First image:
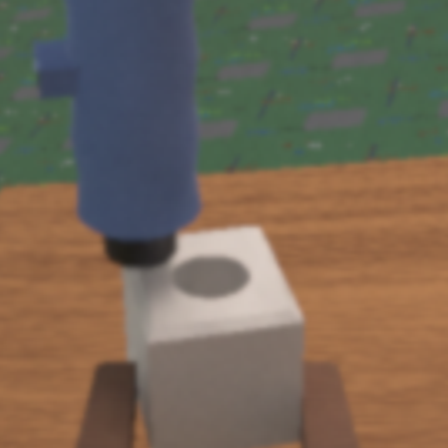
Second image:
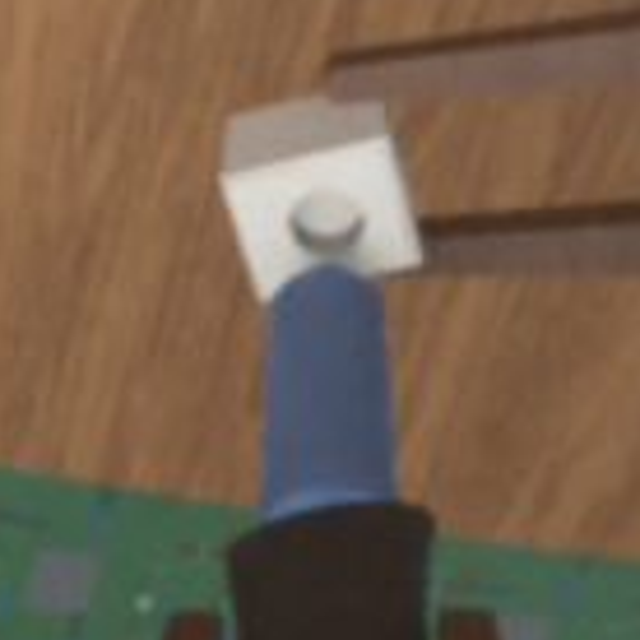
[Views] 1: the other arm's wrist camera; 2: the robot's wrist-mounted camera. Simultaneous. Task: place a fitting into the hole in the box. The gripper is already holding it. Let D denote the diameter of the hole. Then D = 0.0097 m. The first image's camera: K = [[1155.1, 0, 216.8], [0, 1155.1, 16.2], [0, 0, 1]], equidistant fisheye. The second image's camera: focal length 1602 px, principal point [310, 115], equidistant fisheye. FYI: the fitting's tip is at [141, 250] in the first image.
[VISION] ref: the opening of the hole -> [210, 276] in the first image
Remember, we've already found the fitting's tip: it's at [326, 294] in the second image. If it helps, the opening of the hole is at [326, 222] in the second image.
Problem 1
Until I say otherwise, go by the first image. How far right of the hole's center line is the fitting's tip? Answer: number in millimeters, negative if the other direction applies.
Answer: -8.3
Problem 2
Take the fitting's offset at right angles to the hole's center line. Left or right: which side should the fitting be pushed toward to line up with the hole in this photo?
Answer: right
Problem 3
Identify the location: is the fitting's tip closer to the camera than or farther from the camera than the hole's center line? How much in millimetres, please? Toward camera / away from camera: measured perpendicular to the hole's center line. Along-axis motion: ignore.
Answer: 0.9 mm farther
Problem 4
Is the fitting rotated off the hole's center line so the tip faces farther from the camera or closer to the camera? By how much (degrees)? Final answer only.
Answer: 0°
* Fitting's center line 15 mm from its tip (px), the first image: [135, 139]
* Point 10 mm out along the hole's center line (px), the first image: [209, 205]
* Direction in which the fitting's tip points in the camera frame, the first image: [0.01, 0.93, 0.36]
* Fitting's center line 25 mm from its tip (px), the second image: [327, 403]
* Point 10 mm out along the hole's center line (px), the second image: [327, 260]
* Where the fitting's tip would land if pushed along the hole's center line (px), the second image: [326, 280]
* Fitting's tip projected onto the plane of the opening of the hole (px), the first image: [142, 274]
